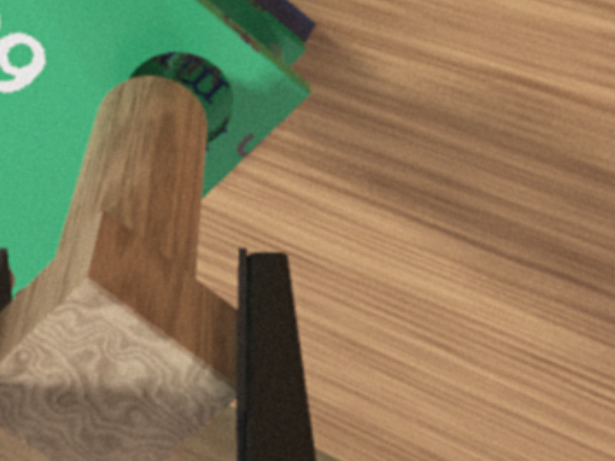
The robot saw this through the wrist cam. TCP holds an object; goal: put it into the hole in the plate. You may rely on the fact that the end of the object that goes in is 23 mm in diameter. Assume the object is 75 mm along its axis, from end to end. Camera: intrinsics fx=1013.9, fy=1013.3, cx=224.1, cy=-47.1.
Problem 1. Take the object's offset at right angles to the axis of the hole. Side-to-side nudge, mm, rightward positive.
4.9 mm
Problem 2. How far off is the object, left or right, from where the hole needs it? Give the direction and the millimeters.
4.9 mm left
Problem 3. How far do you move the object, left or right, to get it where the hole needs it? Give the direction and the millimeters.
4.9 mm right
